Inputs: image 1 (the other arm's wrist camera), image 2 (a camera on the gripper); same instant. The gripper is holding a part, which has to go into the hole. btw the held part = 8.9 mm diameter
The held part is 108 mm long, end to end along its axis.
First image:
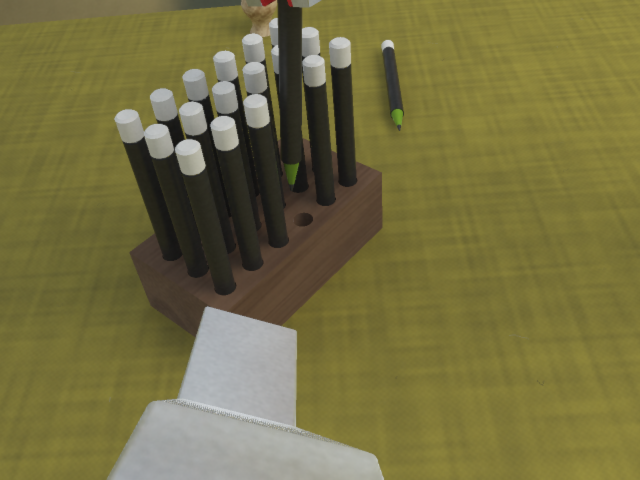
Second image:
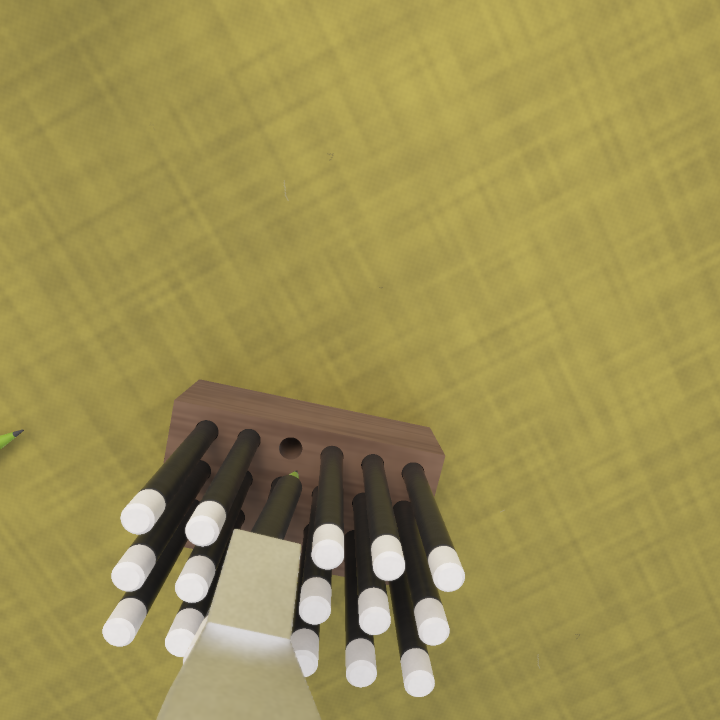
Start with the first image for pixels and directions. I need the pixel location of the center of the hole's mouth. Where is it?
(303, 219)

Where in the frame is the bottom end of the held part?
(291, 190)

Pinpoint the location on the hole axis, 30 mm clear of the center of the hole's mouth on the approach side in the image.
(296, 169)

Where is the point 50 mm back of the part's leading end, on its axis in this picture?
(290, 92)

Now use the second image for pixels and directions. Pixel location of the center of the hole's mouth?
(290, 448)

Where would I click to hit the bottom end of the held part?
(296, 471)

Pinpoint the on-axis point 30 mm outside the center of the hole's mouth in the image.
(282, 477)

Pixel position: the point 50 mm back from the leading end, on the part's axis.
(271, 526)

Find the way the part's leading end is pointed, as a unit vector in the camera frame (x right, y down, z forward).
[0.02, -0.10, 0.99]

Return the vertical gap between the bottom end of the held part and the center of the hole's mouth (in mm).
21 mm

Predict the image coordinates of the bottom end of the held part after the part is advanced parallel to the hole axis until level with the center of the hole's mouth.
(300, 452)

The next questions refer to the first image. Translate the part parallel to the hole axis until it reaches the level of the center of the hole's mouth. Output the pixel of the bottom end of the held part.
(296, 224)

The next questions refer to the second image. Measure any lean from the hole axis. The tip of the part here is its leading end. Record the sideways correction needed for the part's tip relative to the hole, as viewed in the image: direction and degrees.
Left, 4°

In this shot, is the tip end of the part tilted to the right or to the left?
It's tilted to the right.

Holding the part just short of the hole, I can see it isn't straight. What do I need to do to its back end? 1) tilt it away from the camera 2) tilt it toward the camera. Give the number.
1

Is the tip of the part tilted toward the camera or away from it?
away

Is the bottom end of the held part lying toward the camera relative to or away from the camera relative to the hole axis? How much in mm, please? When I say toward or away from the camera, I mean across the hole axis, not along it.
Away, 1 mm
